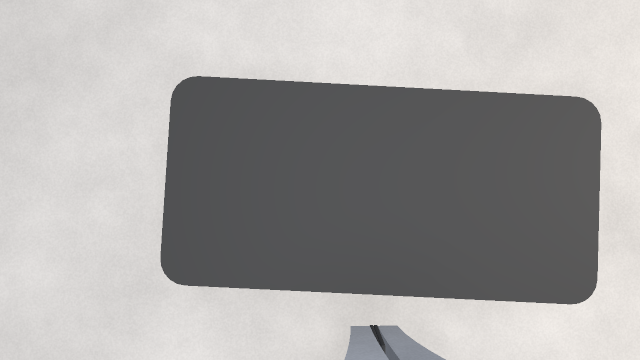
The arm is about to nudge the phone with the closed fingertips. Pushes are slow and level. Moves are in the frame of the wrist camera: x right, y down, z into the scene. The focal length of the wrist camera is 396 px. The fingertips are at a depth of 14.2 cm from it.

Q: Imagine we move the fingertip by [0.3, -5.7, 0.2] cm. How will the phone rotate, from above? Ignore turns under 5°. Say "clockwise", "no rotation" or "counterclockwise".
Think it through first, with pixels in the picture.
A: The push goes from [373, 349] to [379, 190].
In the picture, it goes mostly up.
The center of mass is at [381, 189].
The push's line passes through the center of mass.
Pushing up, through the center of mass, slides it with almost no turn.
Answer: no rotation
